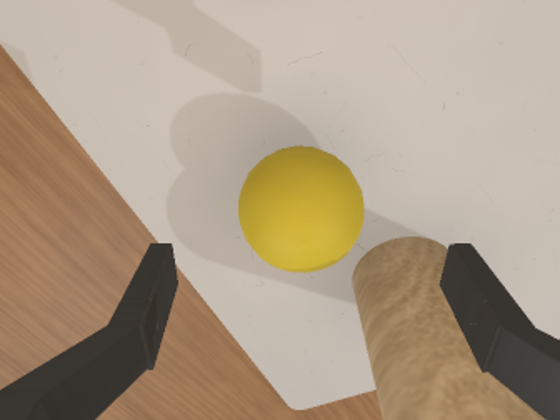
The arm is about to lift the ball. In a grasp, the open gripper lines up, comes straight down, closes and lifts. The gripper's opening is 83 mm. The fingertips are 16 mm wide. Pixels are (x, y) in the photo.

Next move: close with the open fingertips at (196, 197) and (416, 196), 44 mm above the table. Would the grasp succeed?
No.
